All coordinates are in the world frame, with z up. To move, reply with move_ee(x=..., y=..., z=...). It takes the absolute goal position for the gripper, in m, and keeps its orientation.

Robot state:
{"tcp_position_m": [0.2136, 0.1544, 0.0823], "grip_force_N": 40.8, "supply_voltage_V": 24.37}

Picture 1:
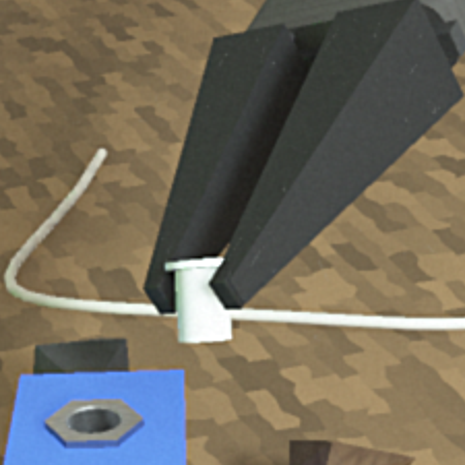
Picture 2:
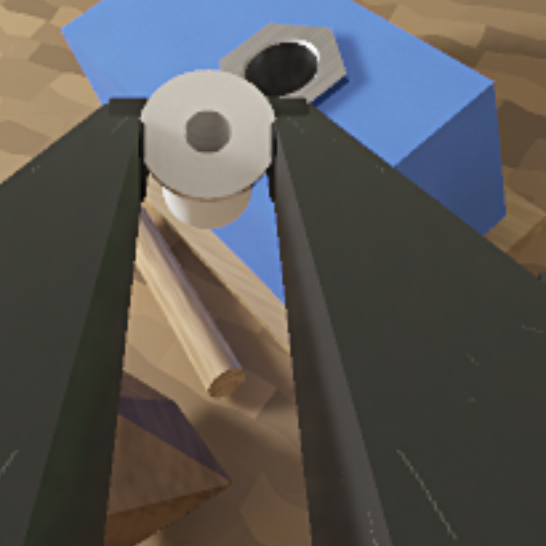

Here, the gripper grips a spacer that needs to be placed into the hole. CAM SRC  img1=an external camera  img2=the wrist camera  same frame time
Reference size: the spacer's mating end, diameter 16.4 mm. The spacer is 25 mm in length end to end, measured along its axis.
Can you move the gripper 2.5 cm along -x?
move_ee(x=0.1886, y=0.1544, z=0.0823)

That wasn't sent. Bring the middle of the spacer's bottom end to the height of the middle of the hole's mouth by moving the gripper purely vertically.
move_ee(x=0.2136, y=0.1544, z=0.0689)
